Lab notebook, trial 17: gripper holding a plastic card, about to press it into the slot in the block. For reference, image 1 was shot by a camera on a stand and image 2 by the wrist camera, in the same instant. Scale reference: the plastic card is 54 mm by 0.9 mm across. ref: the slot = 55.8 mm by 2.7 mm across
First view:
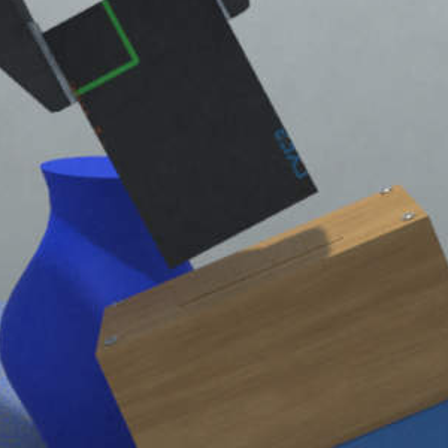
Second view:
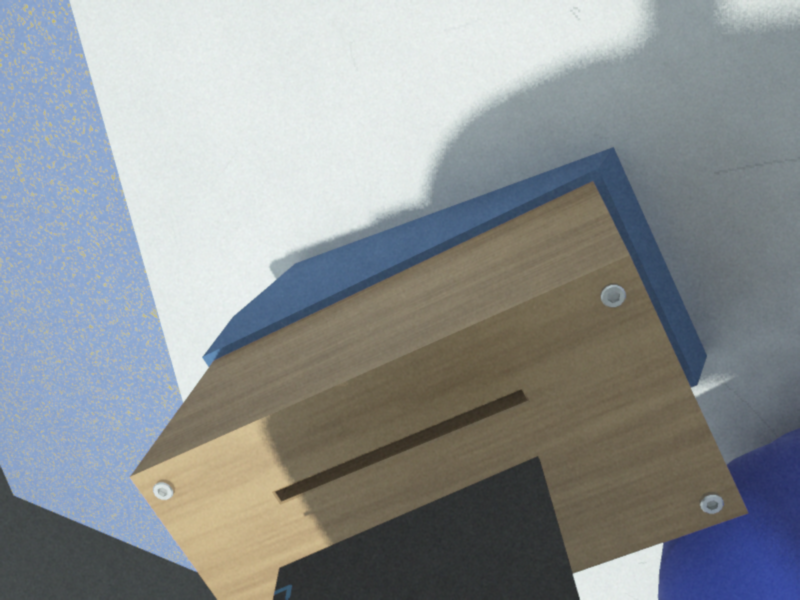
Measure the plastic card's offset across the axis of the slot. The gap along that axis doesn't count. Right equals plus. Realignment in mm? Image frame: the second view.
-4.1 mm

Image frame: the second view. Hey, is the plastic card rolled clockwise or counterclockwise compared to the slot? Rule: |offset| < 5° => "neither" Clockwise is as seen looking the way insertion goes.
neither

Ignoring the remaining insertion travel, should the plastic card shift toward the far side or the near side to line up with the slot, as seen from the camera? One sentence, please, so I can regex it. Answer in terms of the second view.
It should shift toward the near side.

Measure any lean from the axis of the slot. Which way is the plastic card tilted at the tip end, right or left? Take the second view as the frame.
Left

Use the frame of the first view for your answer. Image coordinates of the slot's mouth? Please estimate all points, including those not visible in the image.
(260, 271)

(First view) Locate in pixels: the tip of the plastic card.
(244, 231)

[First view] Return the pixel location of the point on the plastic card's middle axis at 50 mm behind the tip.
(169, 93)

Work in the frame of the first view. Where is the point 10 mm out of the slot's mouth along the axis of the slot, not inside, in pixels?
(248, 243)

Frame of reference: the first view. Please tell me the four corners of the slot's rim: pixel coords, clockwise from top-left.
(179, 304), (341, 236), (342, 238), (179, 306)

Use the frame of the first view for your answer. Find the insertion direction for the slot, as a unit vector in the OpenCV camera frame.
[0.39, 0.91, 0.14]

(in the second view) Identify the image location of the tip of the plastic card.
(405, 514)

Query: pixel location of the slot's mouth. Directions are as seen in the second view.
(395, 449)

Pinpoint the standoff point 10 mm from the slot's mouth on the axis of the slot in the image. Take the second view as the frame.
(390, 477)

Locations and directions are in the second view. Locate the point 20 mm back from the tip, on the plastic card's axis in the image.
(406, 588)

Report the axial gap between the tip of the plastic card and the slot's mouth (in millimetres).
12.8 mm

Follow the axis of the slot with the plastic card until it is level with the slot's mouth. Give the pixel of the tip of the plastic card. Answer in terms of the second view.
(411, 475)

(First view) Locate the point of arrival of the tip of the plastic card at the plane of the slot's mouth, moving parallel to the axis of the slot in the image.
(259, 266)
